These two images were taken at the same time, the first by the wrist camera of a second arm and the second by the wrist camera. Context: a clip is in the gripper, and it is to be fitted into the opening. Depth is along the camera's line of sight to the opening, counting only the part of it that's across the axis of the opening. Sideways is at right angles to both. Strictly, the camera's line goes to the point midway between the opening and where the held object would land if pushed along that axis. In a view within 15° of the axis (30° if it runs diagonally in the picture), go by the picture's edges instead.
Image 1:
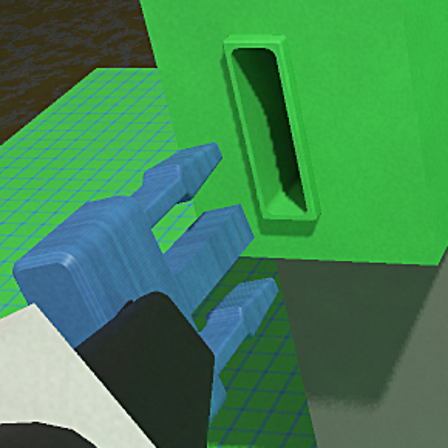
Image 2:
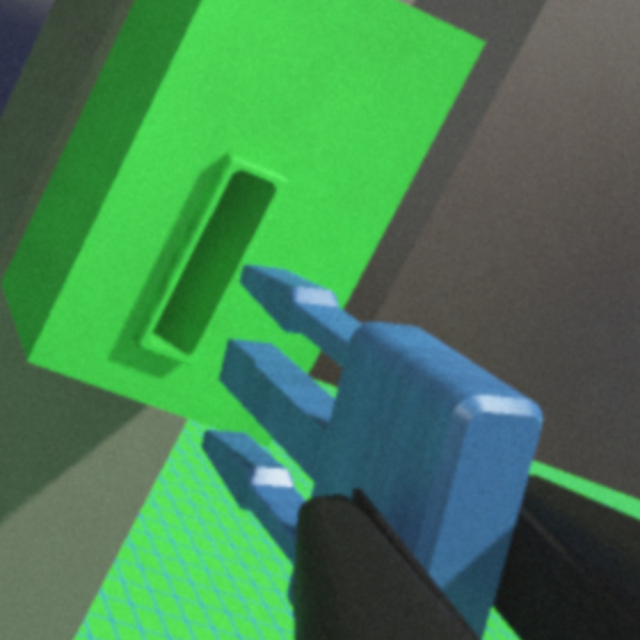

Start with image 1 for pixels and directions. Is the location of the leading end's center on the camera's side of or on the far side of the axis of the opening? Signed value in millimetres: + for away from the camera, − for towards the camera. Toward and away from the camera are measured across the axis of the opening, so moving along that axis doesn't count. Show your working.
Image 1: leading end at (230, 223), opening at (270, 135)
Image 2: leading end at (243, 359), opening at (212, 264)
Let g be the gap along the axis, d the offset away from image 1's camera, and s the offset to the right in image 1
s ≈ 4.0 mm
In image 1 it looks 14.2 mm out along the axis: 0.59 g + 0.81 d - 0.01 s = 14.2
In image 2 it looks 11.8 mm out along the axis: 0.52 g - 0.29 d + 0.81 s = 11.8
Solving: g = 18.7 mm, d = 4.0 mm
Answer: 4.0
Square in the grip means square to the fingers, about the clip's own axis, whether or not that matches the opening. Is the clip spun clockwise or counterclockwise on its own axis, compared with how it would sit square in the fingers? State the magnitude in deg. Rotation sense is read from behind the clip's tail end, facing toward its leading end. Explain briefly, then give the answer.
Across its leading end, its midline runs from (197, 145) to (261, 296)
Square in the fingers, that would run from (181, 151) to (277, 291)
So it's rolled about 13° clockwise
Answer: Clockwise, 13°
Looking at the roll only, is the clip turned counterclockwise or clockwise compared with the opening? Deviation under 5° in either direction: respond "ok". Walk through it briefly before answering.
Across its leading end, its midline runs from (197, 145) to (261, 296)
Matched to the opening, that would run from (214, 143) to (245, 297)
So it's rolled about 13° counterclockwise
Answer: Counterclockwise
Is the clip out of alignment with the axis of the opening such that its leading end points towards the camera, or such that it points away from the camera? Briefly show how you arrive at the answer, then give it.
Leading end at (230, 223)
20 mm back along its center line: (174, 285)
If it were straight, that would be at (171, 295)
The difference has a component of 9.4 px towards the camera
At about 5.22 px/mm, that's 9.4 / 5.22 = 1.8 mm
Its tail end leans asin(1.8 / 20) = 5° that way, so its leading end points away from the camera
Answer: Away
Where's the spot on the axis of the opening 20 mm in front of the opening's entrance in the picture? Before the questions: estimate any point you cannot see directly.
(219, 194)
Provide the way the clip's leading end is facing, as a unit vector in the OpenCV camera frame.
[0.20, -0.46, 0.86]
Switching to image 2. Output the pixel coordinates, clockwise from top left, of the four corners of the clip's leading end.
(243, 263), (287, 269), (243, 453), (199, 449)
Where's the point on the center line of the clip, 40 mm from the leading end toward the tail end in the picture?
(442, 553)
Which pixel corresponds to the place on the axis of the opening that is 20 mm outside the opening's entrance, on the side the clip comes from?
(266, 327)
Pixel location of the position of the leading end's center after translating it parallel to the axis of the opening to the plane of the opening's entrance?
(195, 297)
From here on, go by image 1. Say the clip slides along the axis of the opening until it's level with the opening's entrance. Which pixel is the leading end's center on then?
(276, 166)
